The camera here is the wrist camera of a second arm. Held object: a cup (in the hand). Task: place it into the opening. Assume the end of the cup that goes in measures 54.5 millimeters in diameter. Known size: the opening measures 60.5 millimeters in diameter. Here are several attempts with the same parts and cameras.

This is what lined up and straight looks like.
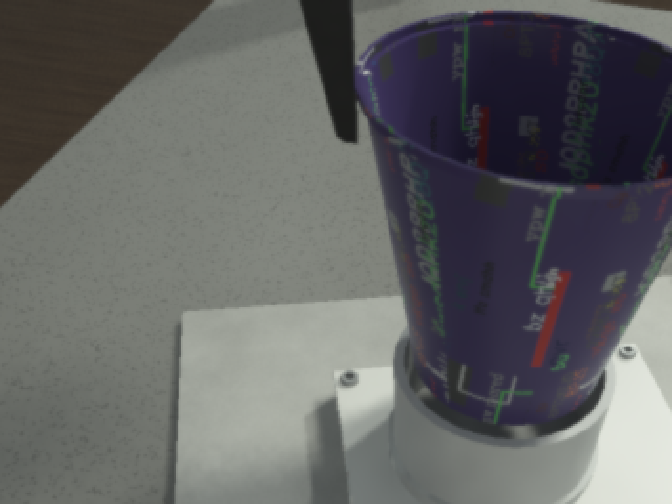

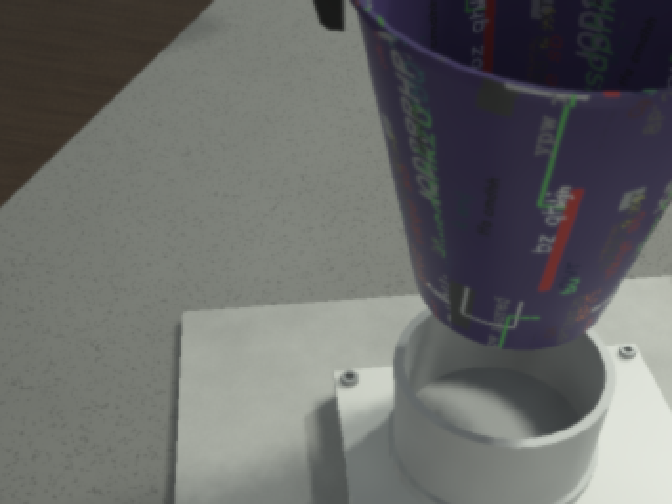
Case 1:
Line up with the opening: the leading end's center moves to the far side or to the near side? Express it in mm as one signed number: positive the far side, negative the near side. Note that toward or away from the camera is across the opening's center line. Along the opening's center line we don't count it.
-8

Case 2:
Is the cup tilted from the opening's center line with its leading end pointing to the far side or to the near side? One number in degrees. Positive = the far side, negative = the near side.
9
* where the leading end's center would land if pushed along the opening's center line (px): (502, 344)
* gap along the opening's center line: 26 mm

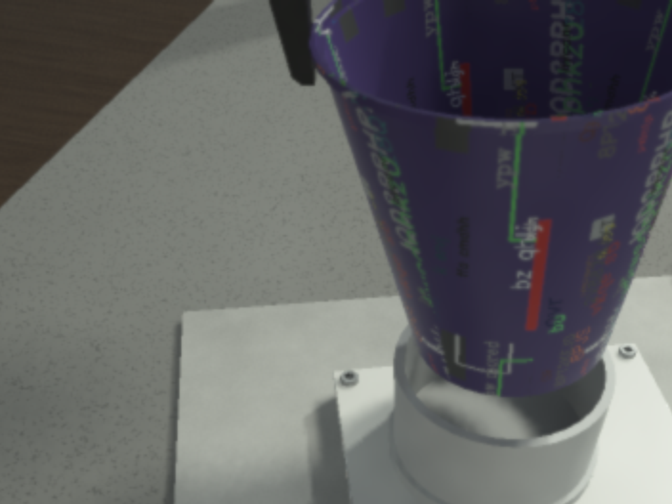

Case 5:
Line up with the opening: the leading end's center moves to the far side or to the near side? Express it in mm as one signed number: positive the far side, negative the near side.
1

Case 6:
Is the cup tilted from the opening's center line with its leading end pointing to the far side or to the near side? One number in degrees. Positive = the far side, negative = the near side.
1

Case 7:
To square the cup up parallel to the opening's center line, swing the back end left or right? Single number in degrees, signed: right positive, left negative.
6
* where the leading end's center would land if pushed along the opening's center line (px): (504, 364)
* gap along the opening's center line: 14 mm
